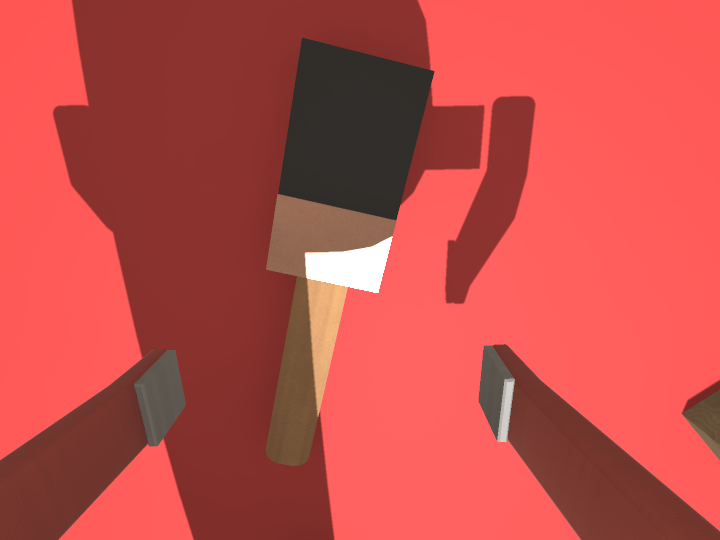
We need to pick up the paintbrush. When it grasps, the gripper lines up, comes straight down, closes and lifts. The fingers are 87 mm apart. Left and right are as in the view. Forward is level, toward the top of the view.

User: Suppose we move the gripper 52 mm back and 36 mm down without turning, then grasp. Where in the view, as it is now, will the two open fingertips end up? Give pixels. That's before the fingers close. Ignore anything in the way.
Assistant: (237, 433) and (440, 430)

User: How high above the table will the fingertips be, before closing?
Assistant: 4 mm

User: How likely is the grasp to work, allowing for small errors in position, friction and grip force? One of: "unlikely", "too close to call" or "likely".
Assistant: likely
